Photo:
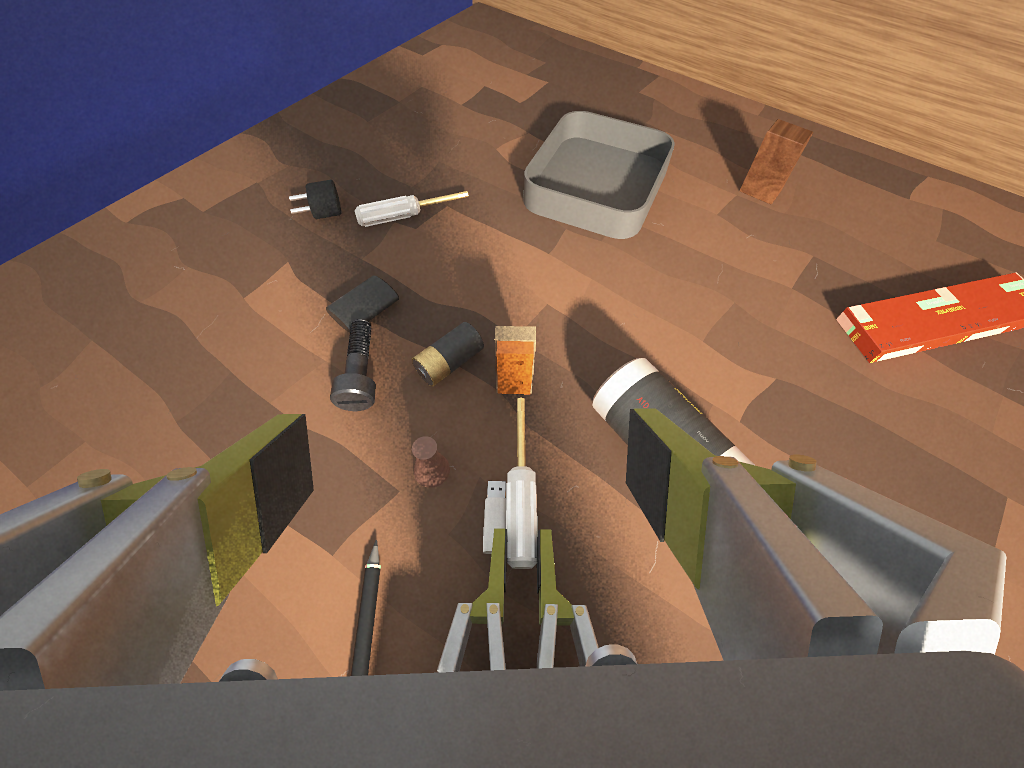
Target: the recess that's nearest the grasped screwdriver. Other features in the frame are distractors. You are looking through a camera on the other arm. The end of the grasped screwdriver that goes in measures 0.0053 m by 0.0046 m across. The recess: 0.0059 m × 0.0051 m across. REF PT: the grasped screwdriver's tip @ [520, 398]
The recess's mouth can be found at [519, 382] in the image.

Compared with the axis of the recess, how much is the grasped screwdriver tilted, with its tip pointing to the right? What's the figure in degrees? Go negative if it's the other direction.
-1.1
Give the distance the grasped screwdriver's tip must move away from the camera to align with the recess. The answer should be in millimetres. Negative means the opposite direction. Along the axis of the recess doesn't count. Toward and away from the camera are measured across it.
-0.1
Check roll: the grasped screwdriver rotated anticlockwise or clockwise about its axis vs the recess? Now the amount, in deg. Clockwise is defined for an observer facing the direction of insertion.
Unclear from this view: probably between 43.0° clockwise and 16.0° anticlockwise. A closer look or another angle would help.
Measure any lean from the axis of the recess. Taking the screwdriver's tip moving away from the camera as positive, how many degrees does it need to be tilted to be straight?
5.2°
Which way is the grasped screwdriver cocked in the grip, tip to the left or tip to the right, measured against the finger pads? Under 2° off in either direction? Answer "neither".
neither
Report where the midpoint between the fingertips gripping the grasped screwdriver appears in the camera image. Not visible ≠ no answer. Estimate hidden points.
[522, 535]
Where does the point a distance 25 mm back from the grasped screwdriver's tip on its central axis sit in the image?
[521, 433]
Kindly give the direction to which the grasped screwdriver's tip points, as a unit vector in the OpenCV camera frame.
[0.00, -0.89, 0.45]
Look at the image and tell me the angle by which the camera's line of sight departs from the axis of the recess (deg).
58.3
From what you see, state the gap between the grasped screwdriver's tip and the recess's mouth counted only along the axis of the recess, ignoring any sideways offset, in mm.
12.8
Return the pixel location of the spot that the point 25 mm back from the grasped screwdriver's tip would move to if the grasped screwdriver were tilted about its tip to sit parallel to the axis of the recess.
[520, 432]
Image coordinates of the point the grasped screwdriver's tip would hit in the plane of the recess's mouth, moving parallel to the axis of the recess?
[521, 382]
